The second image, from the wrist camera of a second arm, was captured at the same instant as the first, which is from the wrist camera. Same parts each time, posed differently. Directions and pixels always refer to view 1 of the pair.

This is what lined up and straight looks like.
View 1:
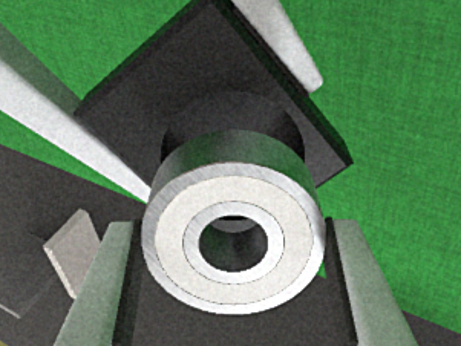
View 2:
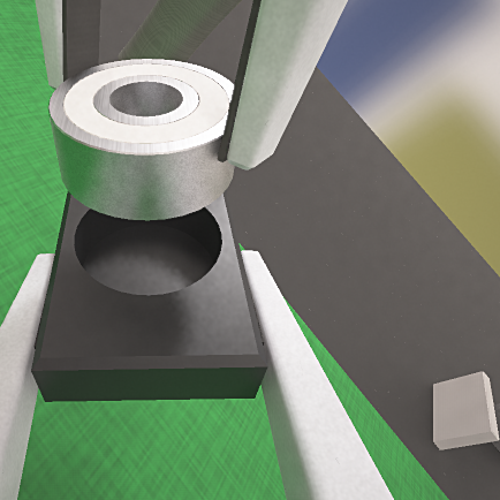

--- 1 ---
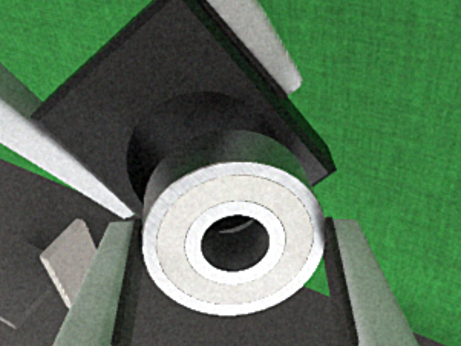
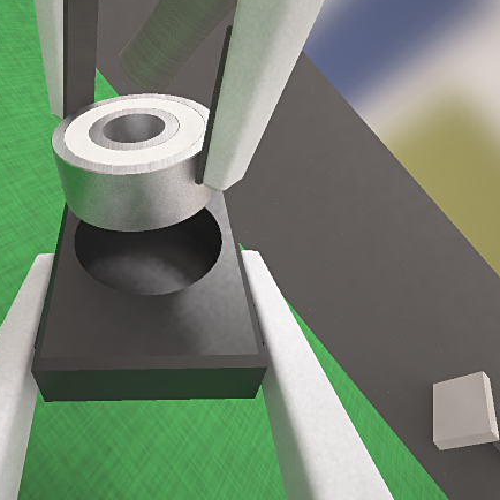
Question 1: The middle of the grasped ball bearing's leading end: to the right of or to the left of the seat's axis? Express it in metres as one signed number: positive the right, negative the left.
0.0068
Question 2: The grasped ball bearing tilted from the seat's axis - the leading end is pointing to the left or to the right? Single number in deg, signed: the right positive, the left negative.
-6
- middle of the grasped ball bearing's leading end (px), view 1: (228,206)
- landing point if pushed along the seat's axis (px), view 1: (228,181)

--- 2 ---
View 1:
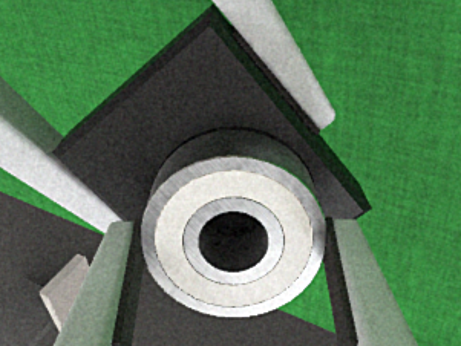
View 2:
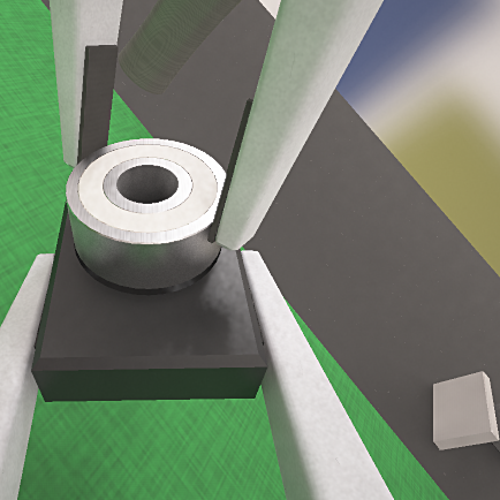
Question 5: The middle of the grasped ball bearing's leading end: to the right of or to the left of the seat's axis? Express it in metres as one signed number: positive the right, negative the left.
-0.0001
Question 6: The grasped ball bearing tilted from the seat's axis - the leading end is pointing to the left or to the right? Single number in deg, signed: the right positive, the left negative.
0
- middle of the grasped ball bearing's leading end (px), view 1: (233,209)
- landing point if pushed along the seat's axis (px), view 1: (233,204)

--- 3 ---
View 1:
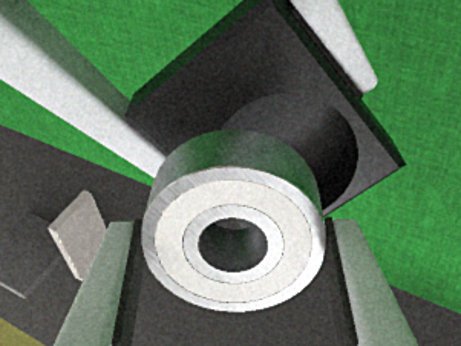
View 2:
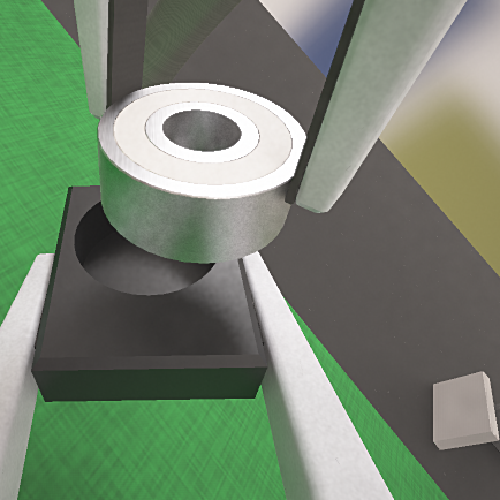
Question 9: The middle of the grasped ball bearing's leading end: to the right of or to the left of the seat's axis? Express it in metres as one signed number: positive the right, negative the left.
-0.0149
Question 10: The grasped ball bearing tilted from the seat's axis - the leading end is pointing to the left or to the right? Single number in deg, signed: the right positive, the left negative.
2
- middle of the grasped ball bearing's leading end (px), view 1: (234,204)
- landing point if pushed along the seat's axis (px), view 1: (234,157)

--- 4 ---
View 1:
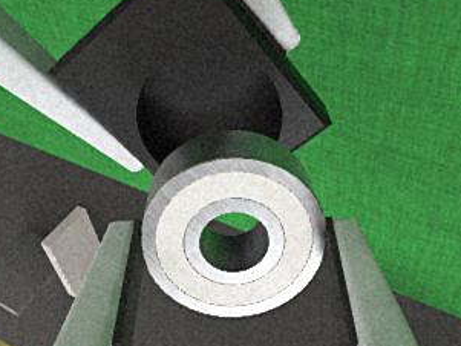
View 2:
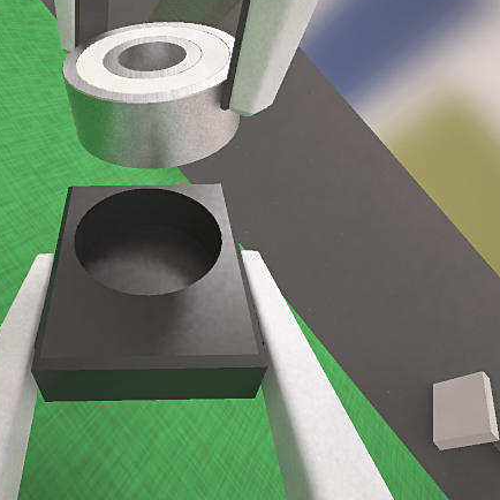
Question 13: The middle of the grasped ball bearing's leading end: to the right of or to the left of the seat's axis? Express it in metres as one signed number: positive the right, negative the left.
0.0069
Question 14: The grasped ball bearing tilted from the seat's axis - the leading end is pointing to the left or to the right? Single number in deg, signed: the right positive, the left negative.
-2
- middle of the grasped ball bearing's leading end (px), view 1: (231,208)
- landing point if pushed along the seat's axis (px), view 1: (230,155)
